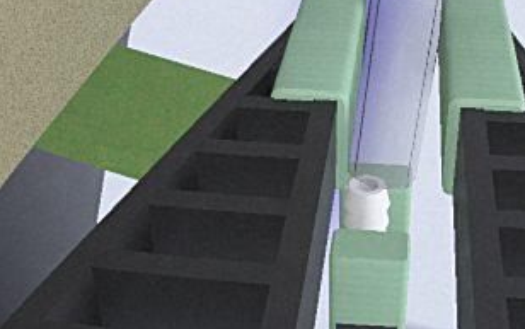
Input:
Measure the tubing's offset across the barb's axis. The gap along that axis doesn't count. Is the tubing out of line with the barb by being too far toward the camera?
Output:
Yes

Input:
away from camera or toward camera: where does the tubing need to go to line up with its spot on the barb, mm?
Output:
away from camera, 12.0 mm

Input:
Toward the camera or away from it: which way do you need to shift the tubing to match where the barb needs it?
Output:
Away

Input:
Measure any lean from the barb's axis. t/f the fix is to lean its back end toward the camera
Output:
true

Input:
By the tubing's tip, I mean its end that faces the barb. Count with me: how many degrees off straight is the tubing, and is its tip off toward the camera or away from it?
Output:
3 degrees, toward the camera.

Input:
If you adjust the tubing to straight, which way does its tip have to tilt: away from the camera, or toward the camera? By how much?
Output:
Away from the camera, 3 degrees

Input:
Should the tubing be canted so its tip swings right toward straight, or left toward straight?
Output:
Right

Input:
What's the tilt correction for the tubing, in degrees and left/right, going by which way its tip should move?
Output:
5° right

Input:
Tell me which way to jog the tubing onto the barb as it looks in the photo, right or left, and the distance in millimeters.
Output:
Left, 2.3 millimeters

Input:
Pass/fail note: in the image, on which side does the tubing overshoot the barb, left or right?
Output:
Right
